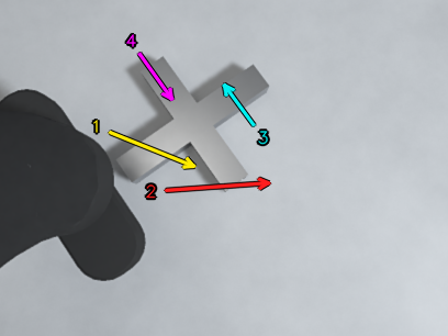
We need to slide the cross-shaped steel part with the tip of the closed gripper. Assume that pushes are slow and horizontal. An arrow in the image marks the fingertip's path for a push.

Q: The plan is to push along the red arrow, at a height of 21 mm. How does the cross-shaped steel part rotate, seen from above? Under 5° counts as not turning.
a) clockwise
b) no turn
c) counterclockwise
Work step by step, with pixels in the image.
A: The push goes from (166, 190) to (268, 183).
In the image, it goes mostly right.
The center of mass is at (194, 124).
The push's line passes below the center of mass.
Pushing right, below the center of mass, turns it counterclockwise.
Answer: c
